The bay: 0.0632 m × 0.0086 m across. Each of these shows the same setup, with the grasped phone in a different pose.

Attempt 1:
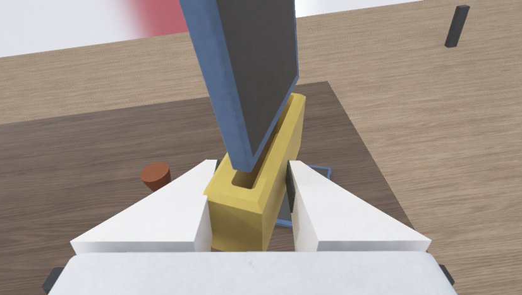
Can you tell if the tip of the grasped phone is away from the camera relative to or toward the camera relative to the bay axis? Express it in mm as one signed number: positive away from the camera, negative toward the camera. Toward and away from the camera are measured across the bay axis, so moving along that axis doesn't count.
3

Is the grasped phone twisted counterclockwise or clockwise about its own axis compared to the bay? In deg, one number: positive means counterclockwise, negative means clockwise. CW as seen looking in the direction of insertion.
-4
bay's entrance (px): (268, 131)
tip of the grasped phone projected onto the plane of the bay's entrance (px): (271, 126)
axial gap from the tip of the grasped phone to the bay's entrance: 4 mm

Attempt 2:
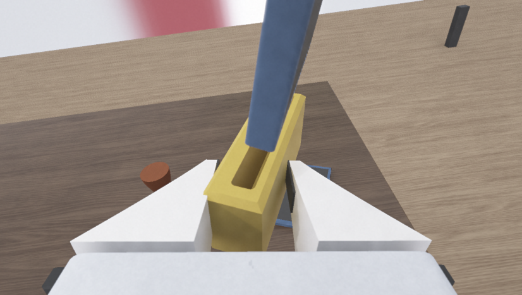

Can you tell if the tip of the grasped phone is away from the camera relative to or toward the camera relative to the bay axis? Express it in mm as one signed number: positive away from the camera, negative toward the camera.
-13

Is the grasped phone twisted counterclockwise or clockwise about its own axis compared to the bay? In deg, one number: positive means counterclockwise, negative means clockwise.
3
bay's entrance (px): (268, 131)
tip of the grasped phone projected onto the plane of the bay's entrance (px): (280, 152)
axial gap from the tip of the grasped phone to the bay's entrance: 28 mm

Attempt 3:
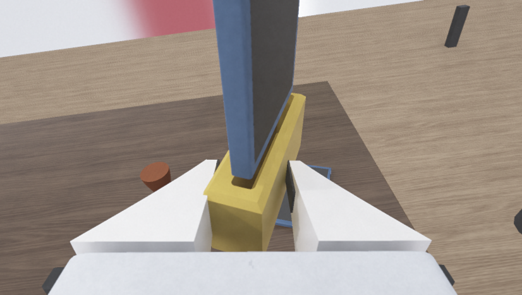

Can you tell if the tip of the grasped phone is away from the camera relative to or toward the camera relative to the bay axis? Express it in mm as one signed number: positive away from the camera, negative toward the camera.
0

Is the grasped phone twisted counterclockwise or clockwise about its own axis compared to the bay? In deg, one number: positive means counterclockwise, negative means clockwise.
0
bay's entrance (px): (268, 131)
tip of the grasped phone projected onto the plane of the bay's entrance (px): (267, 131)
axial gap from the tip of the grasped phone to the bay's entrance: 2 mm

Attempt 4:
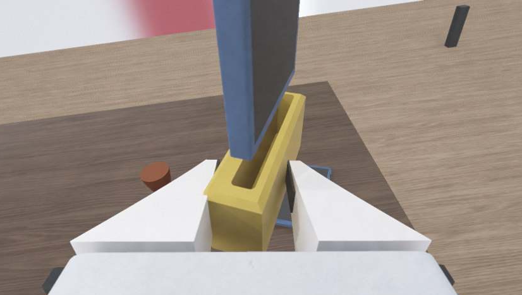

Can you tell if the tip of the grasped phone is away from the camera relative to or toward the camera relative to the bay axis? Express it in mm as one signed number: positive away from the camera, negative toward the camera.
0

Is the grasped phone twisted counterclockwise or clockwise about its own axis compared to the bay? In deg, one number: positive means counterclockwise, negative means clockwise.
0
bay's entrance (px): (268, 131)
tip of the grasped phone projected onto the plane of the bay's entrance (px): (268, 131)
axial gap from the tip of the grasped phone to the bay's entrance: 11 mm
